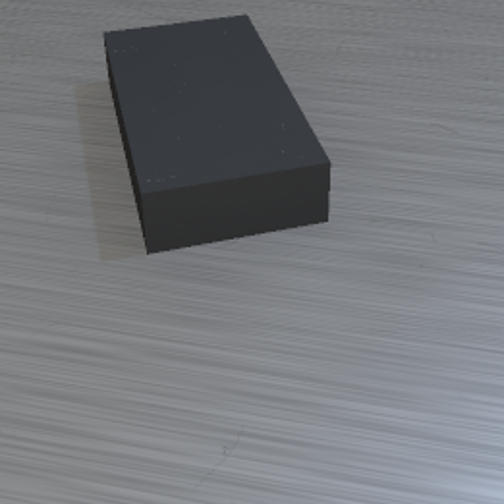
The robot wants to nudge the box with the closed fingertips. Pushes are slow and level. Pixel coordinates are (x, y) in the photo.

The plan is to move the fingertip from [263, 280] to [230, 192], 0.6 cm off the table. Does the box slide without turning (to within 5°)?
Yes
